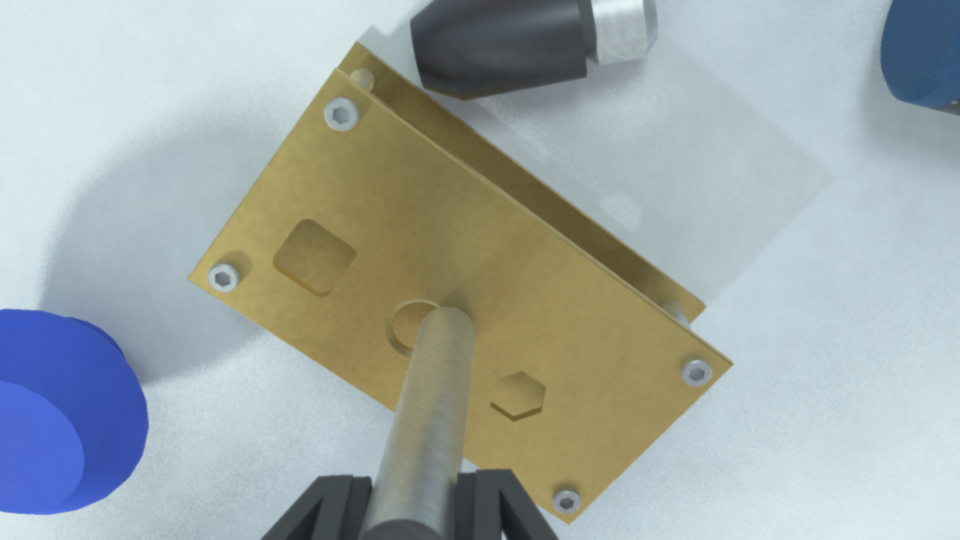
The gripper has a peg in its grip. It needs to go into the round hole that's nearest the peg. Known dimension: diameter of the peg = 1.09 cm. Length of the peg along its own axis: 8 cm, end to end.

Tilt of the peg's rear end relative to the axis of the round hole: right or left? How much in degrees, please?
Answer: 2° left

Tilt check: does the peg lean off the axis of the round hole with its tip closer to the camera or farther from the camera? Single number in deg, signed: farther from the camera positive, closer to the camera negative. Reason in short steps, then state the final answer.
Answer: If it were straight, the peg would be seen about 28° from end-on
It's seen about 19° from end-on
Its rear end leans 28 - 19 = 9° closer to the camera, so its tip points farther from the camera
So: +9
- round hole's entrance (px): x=419, y=329
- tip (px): x=447, y=333
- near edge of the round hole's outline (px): x=422, y=304
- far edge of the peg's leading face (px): x=443, y=359
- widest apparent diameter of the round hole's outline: 57 px
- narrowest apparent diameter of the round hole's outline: 50 px
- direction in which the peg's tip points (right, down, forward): [0.03, -0.25, 0.97]
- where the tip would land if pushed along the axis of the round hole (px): x=447, y=330
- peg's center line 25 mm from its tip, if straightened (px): x=440, y=402
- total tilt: 9°
